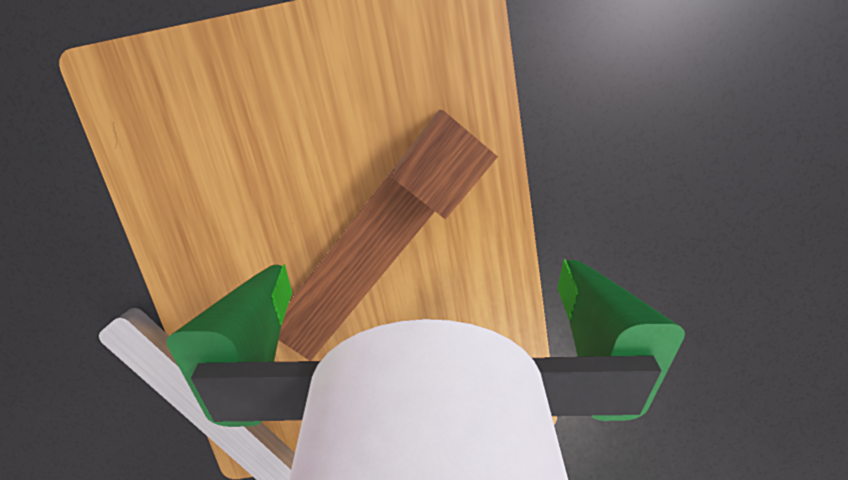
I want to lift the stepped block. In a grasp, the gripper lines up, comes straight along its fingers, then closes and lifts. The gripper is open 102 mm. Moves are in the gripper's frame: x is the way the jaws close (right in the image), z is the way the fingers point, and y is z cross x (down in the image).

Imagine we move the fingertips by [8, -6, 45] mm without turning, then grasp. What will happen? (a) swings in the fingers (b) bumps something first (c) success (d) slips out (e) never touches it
d

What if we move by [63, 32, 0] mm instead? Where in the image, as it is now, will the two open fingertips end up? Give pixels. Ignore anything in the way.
[453, 333] and [696, 329]

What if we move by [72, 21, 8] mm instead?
[474, 300] and [717, 296]

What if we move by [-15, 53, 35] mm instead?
[294, 310] and [494, 307]

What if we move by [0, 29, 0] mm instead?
[302, 330] and [548, 326]

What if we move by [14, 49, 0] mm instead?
[341, 361] and [572, 357]

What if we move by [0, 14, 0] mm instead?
[295, 304] and [554, 300]

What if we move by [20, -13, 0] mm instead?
[338, 249] and [623, 244]

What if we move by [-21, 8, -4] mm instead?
[235, 301] and [503, 297]
